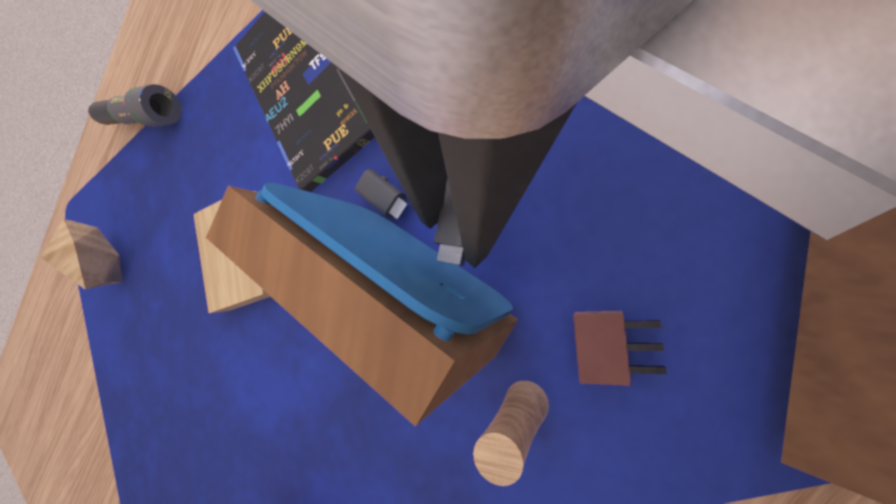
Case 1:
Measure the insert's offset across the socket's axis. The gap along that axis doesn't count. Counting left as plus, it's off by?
4.9 mm

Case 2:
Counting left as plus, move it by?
-4.9 mm

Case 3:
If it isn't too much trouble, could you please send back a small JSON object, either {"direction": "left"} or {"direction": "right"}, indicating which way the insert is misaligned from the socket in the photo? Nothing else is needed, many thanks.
{"direction": "left"}

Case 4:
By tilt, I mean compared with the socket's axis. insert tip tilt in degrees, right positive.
17

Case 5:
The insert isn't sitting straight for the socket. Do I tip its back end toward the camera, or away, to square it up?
Toward

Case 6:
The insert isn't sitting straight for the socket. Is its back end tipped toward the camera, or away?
Away

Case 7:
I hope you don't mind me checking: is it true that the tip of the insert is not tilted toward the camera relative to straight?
No
